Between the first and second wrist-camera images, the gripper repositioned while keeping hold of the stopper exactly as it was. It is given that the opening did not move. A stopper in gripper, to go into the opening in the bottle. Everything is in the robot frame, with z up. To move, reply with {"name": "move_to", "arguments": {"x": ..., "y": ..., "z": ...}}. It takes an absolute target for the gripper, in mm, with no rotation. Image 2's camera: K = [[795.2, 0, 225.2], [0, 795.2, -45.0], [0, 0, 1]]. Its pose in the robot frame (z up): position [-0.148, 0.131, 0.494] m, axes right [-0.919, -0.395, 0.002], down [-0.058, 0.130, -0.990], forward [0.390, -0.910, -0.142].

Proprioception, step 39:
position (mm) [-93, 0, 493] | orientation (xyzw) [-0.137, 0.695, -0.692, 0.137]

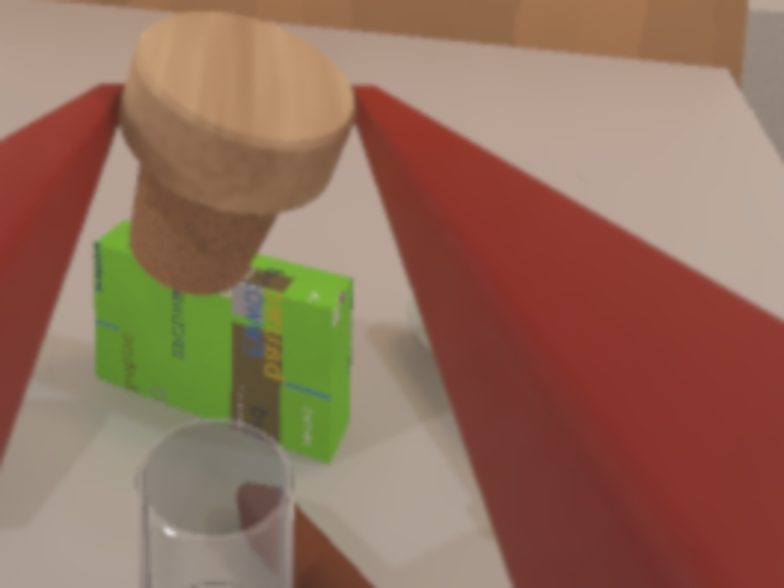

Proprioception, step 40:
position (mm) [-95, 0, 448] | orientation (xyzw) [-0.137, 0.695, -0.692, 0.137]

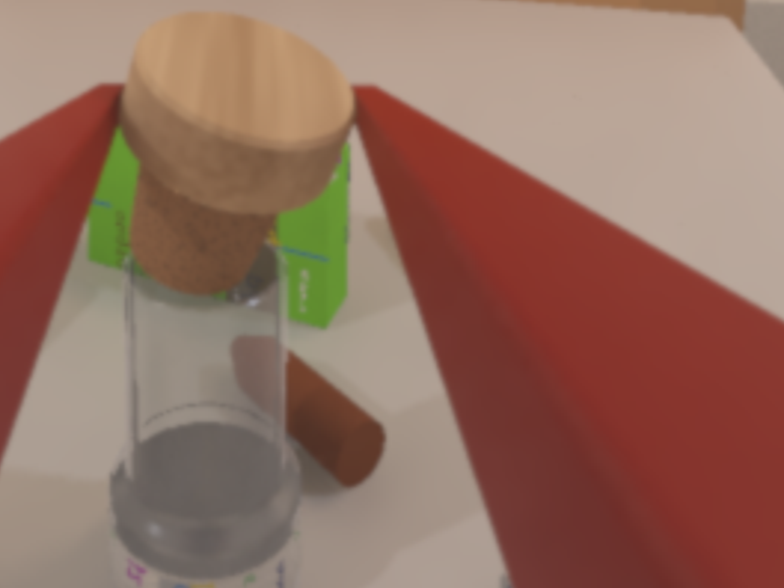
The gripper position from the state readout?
[-95, 0, 448]
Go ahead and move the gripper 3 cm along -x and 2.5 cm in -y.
{"name": "move_to", "arguments": {"x": -125, "y": -25, "z": 448}}
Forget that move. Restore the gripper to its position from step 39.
{"name": "move_to", "arguments": {"x": -93, "y": 0, "z": 493}}
